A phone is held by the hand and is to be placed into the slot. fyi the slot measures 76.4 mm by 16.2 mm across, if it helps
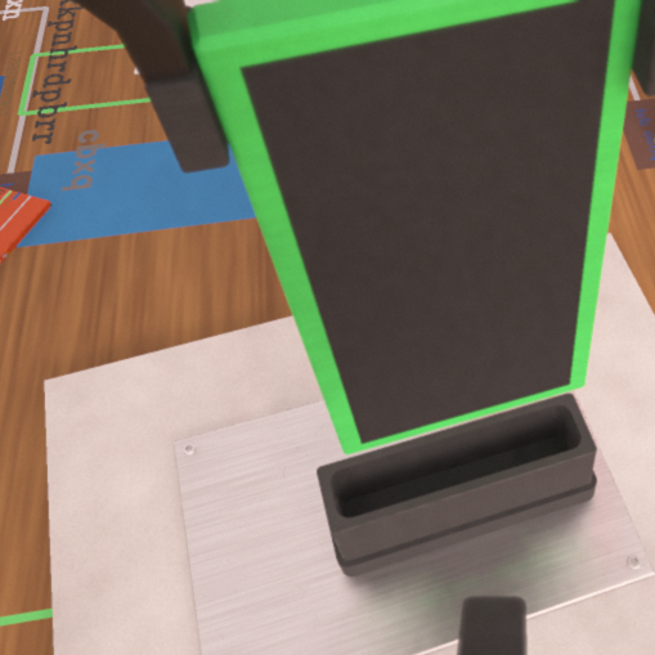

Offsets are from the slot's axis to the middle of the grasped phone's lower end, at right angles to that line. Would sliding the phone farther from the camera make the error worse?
Yes
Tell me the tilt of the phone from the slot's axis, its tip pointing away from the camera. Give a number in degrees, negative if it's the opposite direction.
0
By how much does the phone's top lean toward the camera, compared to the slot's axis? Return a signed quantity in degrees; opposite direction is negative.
0
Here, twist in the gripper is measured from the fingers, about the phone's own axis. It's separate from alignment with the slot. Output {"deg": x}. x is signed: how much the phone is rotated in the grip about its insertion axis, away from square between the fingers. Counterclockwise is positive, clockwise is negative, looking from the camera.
{"deg": 4}
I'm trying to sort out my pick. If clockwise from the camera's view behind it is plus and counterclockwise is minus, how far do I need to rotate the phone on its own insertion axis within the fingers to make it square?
4°
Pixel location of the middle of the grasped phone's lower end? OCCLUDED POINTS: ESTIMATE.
(463, 406)
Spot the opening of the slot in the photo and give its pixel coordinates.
(457, 459)
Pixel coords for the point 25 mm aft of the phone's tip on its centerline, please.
(459, 359)
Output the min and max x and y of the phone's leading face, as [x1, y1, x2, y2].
[342, 363, 580, 452]
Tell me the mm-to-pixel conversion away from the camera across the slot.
3.0
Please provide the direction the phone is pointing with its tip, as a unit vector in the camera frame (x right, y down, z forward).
[-0.01, 0.55, 0.83]
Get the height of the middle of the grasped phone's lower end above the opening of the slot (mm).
21.0
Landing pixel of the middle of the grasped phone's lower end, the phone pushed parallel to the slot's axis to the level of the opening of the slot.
(466, 440)
